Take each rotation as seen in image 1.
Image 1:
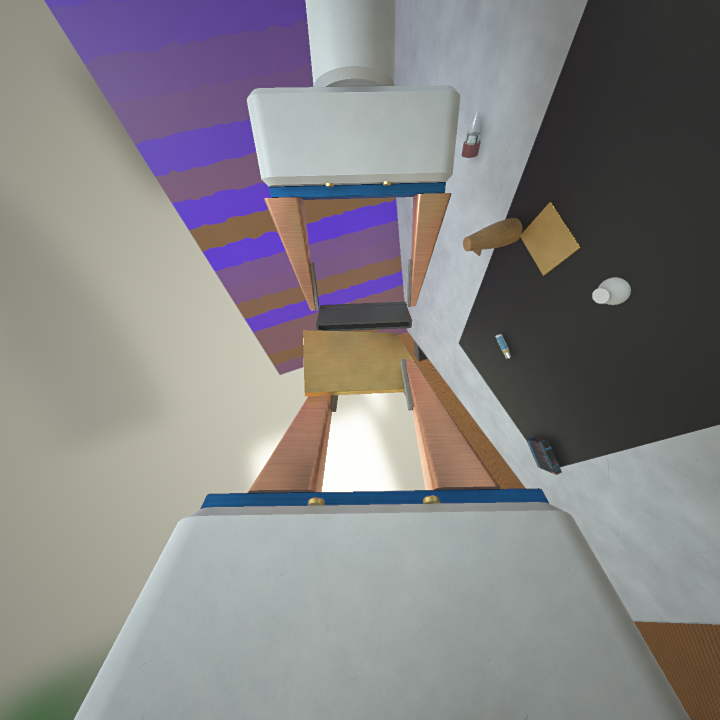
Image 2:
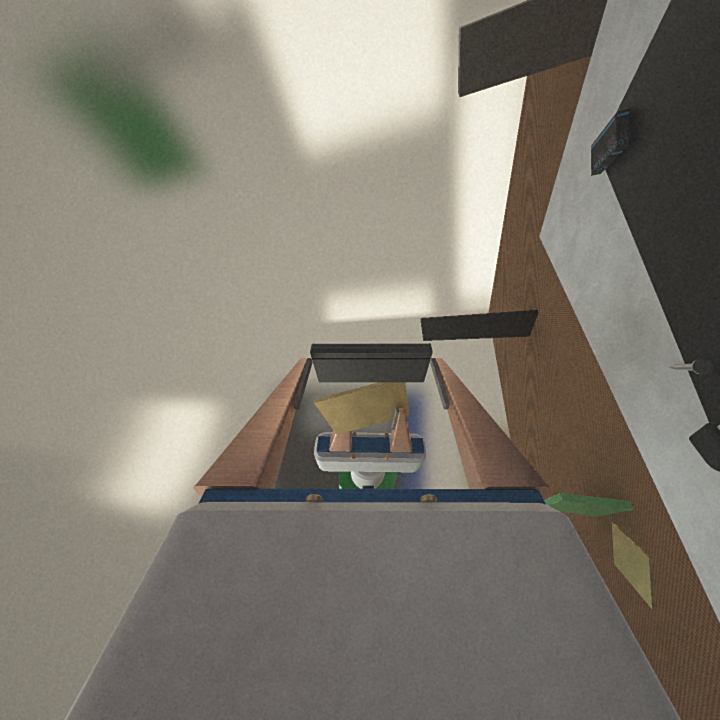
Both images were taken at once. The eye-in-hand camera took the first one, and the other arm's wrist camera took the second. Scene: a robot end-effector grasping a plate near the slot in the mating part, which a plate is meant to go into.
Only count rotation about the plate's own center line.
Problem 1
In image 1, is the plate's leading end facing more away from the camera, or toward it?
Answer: Away
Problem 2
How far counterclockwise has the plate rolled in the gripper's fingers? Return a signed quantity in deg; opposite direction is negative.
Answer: -11
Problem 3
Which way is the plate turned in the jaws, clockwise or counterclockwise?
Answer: Clockwise
